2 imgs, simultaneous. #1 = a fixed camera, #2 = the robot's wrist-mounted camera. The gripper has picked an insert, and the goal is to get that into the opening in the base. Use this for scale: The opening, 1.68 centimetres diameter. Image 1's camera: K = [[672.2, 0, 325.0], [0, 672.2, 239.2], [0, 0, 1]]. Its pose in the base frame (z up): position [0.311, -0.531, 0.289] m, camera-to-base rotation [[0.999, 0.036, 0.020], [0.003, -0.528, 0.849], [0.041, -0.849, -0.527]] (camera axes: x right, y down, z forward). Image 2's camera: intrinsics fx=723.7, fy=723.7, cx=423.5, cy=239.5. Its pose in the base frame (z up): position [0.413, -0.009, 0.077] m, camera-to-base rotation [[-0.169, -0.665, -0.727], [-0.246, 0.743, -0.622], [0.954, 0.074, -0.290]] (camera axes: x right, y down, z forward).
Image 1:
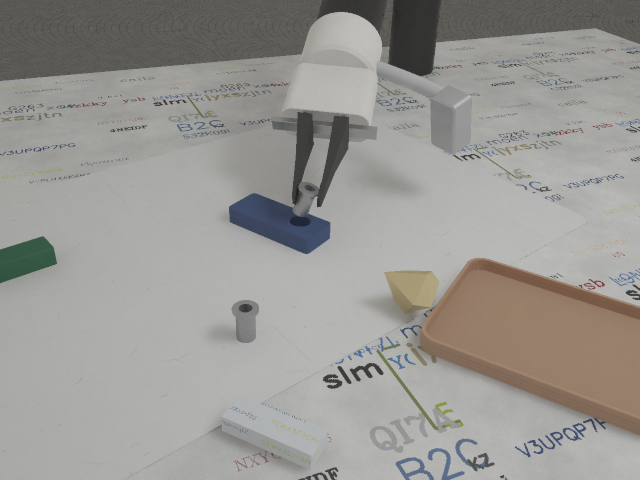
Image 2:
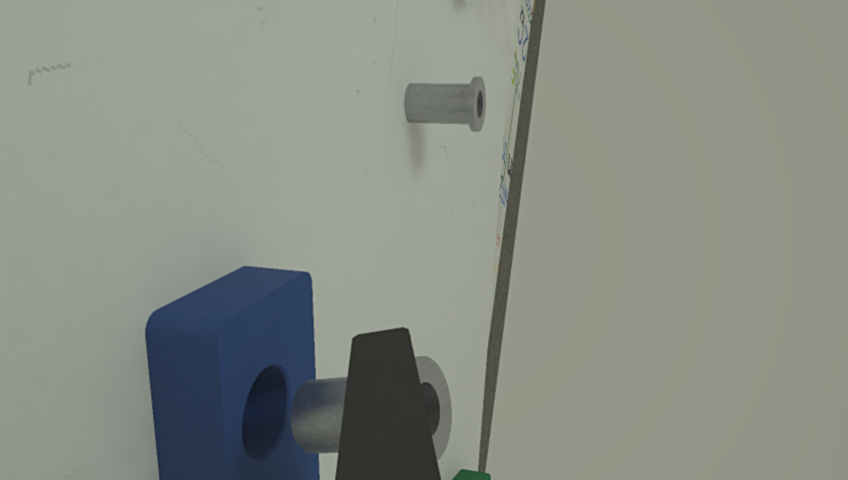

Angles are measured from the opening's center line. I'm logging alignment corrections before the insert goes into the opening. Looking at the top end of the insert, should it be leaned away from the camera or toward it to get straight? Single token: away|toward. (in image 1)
away
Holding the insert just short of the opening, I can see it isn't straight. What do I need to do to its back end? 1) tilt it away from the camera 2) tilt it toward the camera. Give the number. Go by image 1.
1
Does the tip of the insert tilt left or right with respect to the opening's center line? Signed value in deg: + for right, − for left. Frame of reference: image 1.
-17.6
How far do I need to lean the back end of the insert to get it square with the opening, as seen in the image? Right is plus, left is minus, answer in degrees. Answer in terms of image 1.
-17.6°
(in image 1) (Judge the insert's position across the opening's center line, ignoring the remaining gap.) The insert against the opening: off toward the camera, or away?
toward the camera
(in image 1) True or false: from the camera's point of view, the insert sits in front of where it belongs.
True
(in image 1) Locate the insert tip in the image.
(300, 212)
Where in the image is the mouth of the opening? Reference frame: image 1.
(300, 221)
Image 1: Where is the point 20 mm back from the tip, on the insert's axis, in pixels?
(308, 191)
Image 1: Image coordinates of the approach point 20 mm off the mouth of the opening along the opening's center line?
(300, 199)
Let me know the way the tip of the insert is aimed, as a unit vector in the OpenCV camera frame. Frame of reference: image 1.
[-0.34, 0.77, 0.53]
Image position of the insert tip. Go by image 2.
(313, 416)
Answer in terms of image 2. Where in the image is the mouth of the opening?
(267, 412)
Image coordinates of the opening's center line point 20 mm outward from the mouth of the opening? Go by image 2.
(370, 429)
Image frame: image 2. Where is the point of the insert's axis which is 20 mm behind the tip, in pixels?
(409, 410)
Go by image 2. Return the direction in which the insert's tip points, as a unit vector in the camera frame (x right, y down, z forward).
[-0.87, 0.16, 0.47]
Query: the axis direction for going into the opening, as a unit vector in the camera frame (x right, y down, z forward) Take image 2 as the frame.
[-0.95, -0.07, 0.29]
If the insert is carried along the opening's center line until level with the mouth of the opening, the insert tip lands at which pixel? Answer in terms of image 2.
(270, 409)
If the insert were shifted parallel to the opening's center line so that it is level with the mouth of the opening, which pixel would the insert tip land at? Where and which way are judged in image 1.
(299, 221)
